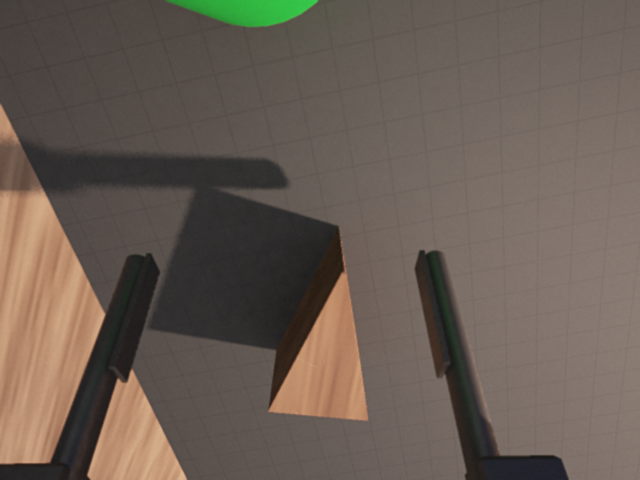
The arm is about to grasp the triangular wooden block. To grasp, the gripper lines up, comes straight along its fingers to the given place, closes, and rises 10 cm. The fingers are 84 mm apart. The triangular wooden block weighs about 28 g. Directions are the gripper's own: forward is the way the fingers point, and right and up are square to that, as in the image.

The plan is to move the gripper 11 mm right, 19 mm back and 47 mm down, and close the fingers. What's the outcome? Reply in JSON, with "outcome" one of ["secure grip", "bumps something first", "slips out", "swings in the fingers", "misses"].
{"outcome": "secure grip"}

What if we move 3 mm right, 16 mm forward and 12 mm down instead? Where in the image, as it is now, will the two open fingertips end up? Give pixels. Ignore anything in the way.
(186, 247) and (412, 244)

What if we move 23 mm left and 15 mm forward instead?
(100, 228) and (343, 225)

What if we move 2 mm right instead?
(162, 262) and (422, 258)

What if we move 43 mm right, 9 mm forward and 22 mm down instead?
(292, 278) and (514, 275)
